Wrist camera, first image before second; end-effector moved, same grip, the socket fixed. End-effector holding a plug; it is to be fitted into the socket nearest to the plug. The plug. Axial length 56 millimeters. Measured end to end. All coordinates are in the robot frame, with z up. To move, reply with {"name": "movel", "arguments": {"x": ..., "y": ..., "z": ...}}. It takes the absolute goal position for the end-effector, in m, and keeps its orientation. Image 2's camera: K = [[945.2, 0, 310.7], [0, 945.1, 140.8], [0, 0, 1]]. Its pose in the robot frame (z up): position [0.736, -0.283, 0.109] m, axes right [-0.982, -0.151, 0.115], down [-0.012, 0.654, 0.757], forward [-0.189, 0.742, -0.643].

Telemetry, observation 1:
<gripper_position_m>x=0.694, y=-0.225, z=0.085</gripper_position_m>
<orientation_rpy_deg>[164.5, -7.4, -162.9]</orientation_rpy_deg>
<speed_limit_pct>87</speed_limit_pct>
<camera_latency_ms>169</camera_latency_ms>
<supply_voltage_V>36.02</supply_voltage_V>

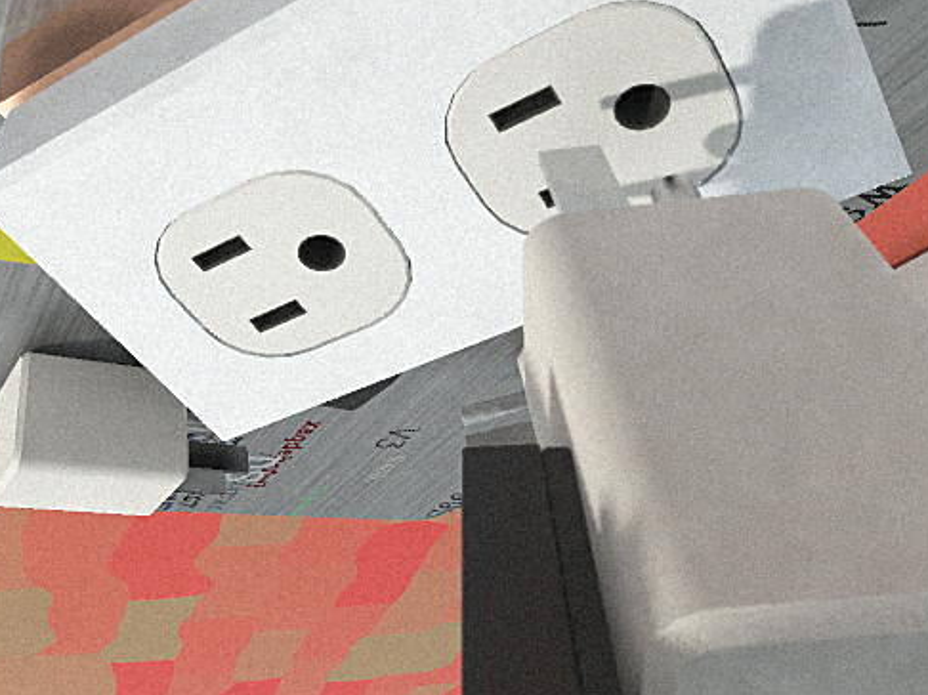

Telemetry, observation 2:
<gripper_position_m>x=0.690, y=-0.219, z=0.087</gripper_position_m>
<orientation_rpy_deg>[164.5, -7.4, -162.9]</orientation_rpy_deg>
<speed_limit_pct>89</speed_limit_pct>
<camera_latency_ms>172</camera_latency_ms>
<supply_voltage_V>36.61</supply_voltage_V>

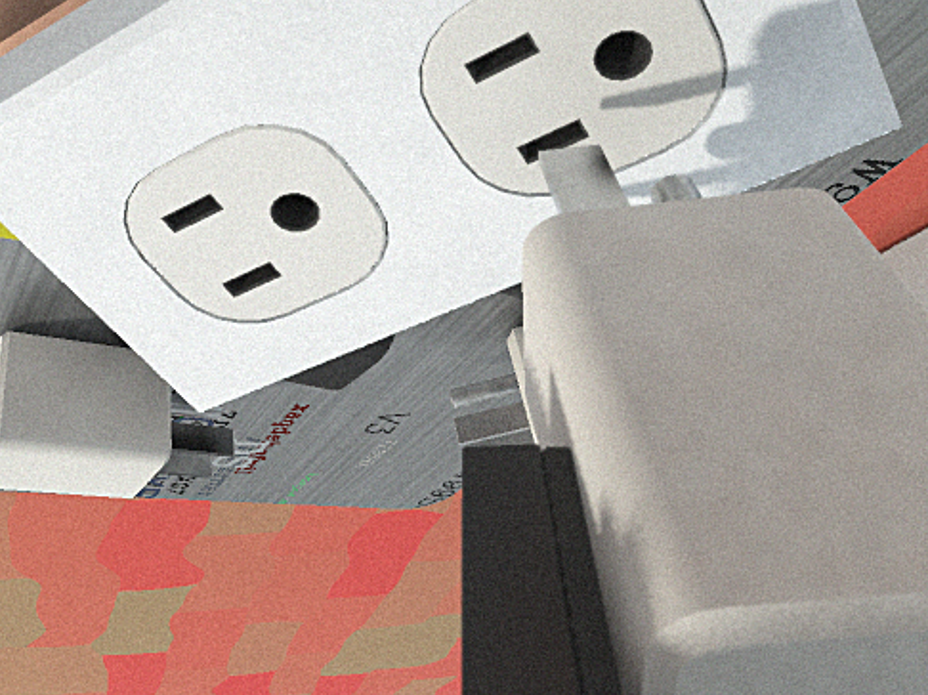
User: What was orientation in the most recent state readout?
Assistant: [164.5, -7.4, -162.9]

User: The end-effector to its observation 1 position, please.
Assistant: {"name": "movel", "arguments": {"x": 0.694, "y": -0.225, "z": 0.085}}
